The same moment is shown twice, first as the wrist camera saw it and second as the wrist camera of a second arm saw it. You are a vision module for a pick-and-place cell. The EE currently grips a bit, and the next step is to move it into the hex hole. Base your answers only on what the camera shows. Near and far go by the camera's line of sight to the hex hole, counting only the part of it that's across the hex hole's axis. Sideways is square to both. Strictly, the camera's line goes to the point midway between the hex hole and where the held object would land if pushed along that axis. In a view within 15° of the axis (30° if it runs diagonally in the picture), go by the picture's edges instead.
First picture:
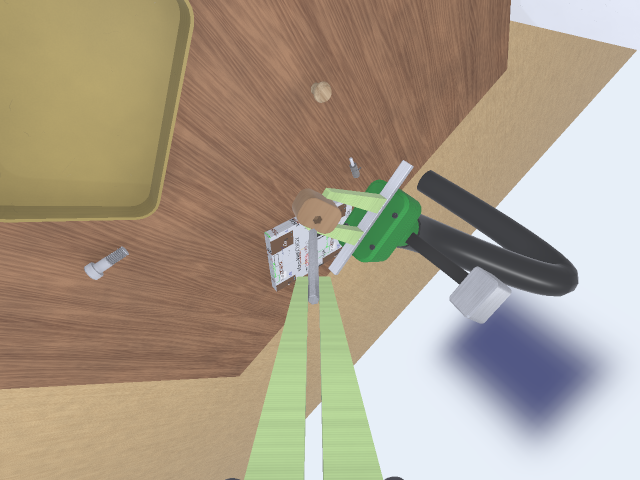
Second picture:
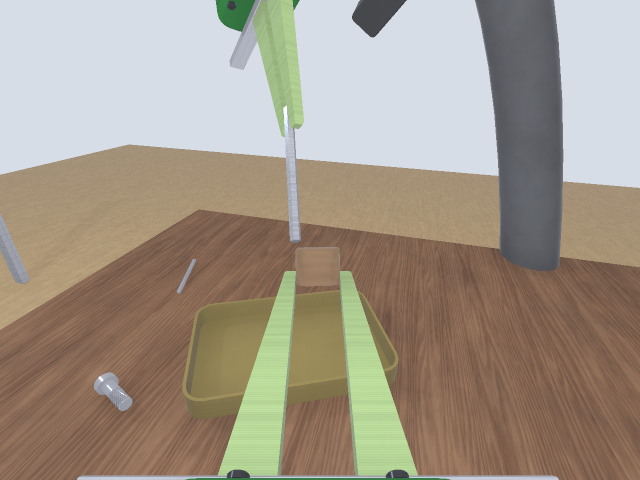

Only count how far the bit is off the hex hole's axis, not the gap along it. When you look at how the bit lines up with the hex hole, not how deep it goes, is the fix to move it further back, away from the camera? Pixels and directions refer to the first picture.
No
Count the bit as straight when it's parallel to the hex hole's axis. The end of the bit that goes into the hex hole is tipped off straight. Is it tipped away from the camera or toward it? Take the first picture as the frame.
away
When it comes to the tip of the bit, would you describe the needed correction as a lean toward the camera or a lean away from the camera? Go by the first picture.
Toward
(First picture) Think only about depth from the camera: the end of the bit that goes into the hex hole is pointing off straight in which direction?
Away from the camera
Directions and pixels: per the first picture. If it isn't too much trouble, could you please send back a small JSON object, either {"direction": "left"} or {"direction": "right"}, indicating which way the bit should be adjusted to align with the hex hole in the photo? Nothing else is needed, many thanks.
{"direction": "right"}
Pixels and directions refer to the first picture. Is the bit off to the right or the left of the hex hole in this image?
The left
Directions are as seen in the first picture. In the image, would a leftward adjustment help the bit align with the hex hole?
No
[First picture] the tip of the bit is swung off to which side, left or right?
right
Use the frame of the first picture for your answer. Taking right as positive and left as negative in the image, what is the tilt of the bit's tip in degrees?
10°
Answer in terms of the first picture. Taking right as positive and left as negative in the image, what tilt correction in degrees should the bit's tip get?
-10°
